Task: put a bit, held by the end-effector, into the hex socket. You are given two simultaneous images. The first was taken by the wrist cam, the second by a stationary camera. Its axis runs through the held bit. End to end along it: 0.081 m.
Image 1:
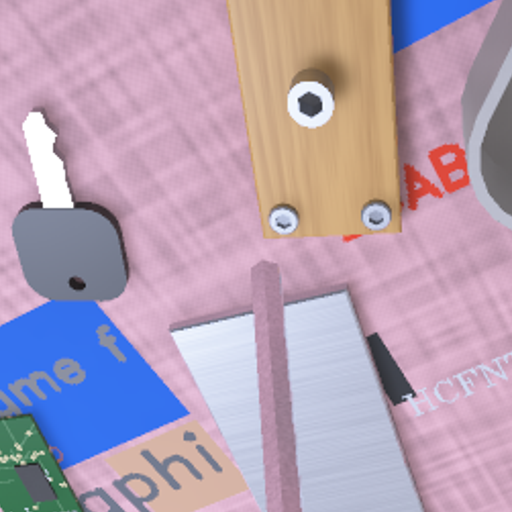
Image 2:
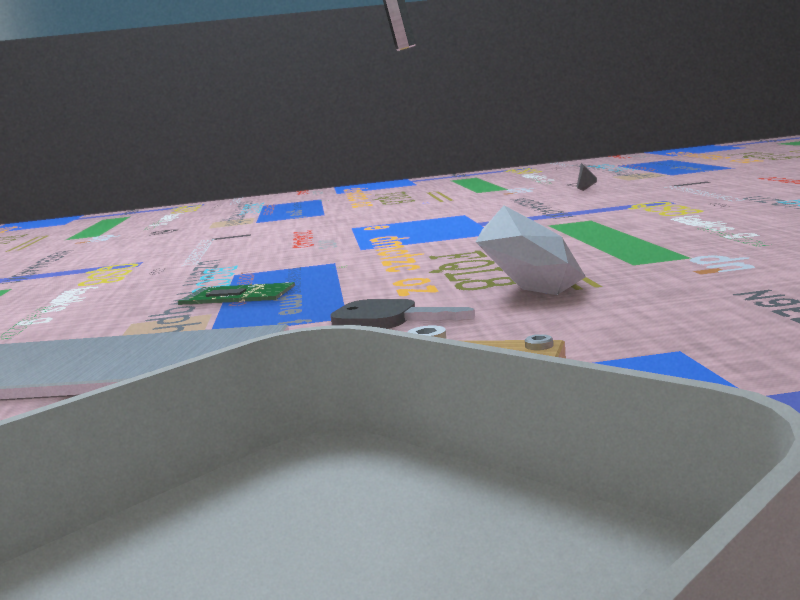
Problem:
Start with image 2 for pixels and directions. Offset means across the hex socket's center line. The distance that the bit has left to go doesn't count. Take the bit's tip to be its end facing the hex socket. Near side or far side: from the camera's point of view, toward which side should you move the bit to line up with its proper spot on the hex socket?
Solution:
Near side

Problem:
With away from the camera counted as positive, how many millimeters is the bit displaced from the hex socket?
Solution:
2 mm

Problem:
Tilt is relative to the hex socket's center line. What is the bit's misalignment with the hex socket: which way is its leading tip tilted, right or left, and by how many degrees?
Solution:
Right, 10 degrees

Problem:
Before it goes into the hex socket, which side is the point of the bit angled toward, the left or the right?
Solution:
It's angled toward the right.

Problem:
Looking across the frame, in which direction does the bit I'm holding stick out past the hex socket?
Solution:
To the right.

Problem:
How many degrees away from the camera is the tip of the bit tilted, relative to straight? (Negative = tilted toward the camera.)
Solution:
5°

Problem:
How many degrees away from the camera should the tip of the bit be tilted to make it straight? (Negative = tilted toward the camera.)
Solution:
-5°

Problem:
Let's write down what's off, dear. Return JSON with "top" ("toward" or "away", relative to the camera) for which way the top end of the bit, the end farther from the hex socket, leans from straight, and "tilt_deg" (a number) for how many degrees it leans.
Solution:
{"top": "toward", "tilt_deg": 5}
